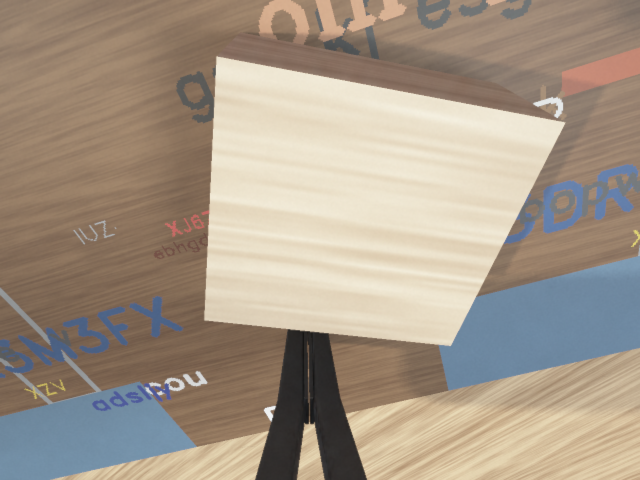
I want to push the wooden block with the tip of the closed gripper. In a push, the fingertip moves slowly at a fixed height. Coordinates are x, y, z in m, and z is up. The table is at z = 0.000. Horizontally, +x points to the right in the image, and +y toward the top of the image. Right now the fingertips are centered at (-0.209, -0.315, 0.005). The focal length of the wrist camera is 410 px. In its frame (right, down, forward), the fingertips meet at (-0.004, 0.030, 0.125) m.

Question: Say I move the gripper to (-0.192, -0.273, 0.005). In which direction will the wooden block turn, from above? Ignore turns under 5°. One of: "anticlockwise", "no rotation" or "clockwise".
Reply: anticlockwise

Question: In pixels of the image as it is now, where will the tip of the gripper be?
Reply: (374, 217)

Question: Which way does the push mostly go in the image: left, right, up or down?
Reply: up

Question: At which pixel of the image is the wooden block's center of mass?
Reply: (352, 199)

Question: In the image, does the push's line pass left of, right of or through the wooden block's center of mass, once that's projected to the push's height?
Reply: Right of it
